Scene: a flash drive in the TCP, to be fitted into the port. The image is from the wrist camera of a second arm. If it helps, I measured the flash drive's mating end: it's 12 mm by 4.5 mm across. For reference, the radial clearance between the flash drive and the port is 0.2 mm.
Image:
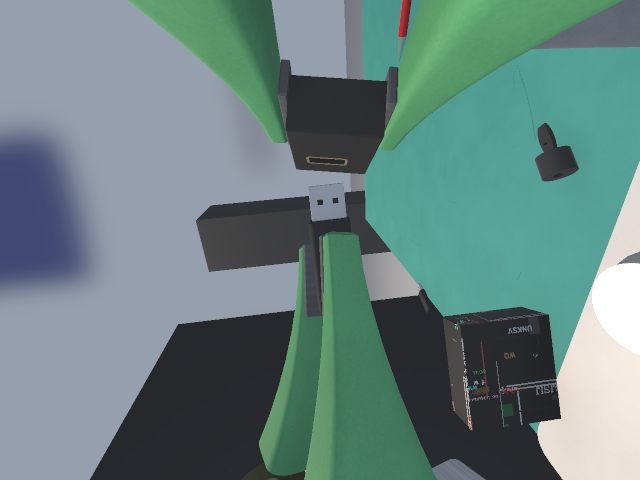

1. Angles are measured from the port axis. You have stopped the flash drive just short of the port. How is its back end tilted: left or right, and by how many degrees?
Right, 10°
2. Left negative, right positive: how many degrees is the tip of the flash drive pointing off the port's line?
-10°
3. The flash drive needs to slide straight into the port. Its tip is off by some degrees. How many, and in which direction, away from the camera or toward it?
15 degrees, toward the camera.
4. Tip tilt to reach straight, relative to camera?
15° away from the camera.
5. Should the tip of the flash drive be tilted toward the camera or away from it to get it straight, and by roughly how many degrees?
Away from the camera, 15°
